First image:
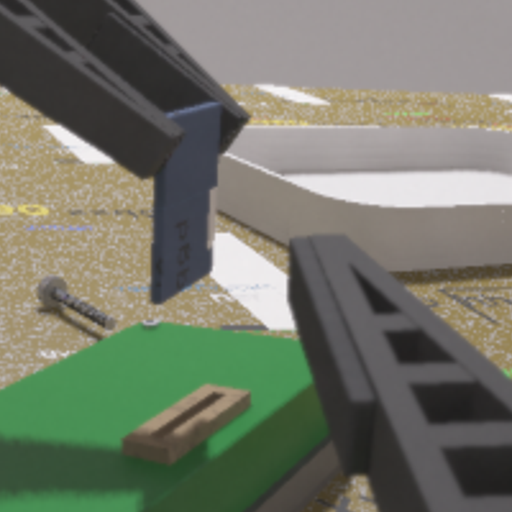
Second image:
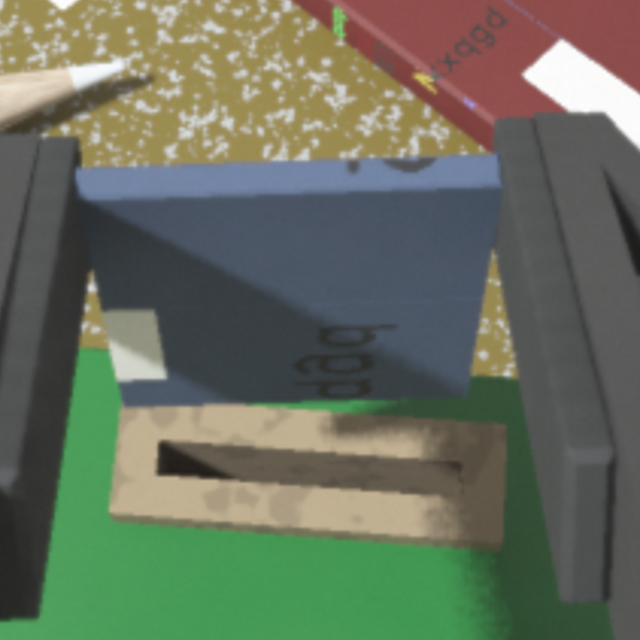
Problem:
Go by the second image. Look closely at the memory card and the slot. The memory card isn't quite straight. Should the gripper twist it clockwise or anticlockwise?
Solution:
clockwise

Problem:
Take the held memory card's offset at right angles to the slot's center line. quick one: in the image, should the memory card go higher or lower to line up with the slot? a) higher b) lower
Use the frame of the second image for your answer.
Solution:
a

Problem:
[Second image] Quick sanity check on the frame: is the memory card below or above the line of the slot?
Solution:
Below

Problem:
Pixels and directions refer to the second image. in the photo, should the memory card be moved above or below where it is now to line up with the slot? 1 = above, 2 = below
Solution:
1

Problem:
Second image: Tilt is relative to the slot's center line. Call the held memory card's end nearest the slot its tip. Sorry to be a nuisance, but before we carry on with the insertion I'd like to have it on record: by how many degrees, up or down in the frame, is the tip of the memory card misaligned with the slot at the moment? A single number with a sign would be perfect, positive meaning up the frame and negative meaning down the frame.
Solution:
-5°

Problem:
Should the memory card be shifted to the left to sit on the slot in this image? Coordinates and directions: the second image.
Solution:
No

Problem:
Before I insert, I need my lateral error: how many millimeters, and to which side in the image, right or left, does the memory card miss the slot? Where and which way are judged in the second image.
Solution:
0.7 mm, left

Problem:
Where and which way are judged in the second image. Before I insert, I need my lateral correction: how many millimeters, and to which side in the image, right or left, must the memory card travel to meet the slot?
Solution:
0.7 mm, right
